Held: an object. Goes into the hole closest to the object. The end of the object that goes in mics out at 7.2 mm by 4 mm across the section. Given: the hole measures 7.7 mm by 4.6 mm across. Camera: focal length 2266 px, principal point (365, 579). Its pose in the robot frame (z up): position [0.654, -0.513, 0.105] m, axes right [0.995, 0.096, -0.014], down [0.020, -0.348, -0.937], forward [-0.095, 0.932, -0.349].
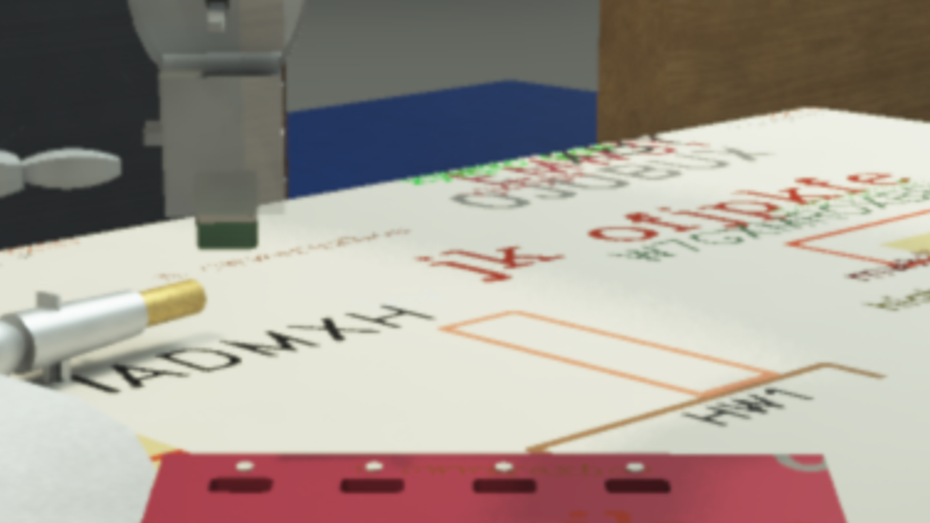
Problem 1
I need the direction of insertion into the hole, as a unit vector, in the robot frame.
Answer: [0.00, 0.09, -1.00]
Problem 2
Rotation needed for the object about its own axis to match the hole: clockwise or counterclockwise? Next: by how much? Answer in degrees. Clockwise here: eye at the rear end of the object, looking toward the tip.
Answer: 5 deg clockwise
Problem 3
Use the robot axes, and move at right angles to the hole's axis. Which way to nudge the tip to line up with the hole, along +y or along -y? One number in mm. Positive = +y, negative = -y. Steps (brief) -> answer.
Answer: Move right ≈ 0.2 mm, along [0.99, 0.16, 0.01]
Move to the far side ≈ -4.1 mm, along [-0.16, 0.98, 0.09]
y: 0.2 × 0.16 + -4.1 × 0.98 = -4.0 mm
=> -4.0
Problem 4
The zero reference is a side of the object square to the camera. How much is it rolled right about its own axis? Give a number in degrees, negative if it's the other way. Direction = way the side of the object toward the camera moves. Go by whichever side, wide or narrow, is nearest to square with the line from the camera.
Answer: -2
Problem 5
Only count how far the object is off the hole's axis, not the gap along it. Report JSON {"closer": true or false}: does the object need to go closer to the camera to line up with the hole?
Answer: {"closer": true}
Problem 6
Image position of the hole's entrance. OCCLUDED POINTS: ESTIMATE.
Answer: (240, 485)
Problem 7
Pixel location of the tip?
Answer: (227, 245)
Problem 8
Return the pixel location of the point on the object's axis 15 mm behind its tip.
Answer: (223, 117)
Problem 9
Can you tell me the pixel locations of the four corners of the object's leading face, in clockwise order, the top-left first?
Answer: (197, 240), (259, 238), (258, 250), (196, 251)
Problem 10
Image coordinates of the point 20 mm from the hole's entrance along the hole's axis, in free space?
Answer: (233, 326)
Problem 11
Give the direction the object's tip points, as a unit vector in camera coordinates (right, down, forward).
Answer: [0.01, 0.89, 0.45]
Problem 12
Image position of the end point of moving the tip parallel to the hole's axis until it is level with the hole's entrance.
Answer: (238, 471)
